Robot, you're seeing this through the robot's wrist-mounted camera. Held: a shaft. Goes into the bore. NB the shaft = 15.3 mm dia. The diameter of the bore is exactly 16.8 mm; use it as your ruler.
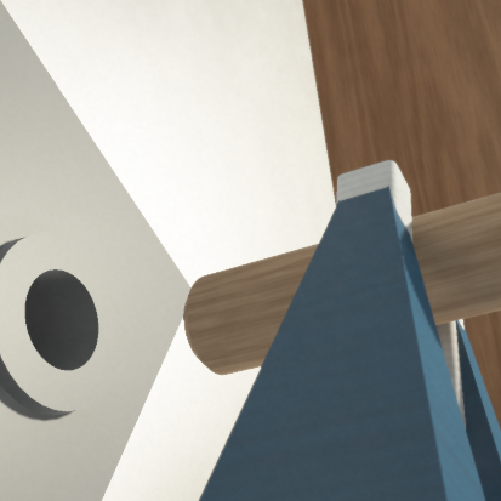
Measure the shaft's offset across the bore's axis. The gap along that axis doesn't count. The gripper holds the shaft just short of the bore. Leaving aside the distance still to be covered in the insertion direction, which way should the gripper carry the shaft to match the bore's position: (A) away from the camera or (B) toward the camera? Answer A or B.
A
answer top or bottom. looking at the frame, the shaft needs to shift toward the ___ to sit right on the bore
top
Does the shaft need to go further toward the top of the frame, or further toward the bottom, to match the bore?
Further toward the top
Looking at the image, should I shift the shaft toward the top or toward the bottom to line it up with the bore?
Shift it toward the top of the image.
